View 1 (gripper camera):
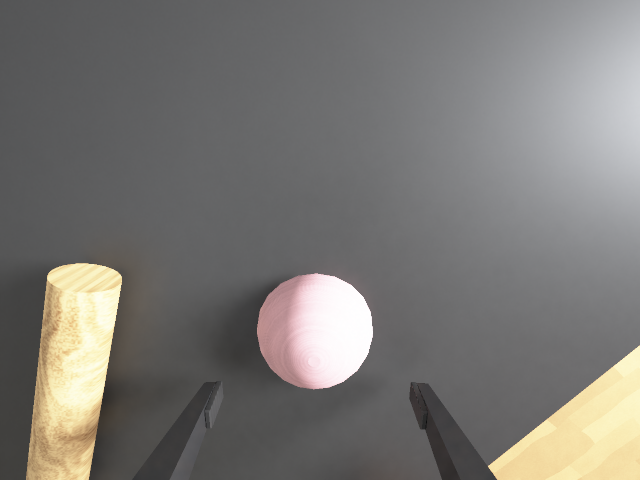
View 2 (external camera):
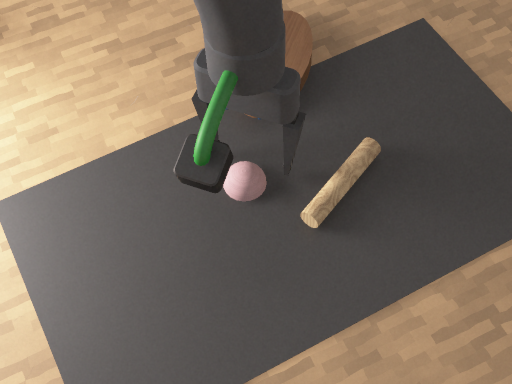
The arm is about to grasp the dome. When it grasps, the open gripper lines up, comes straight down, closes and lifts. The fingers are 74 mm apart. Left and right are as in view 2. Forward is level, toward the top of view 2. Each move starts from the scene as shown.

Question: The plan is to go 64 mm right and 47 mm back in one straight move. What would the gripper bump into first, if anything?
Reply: The dome

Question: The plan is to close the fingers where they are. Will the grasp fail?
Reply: Yes

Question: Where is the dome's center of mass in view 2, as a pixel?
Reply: [244, 178]
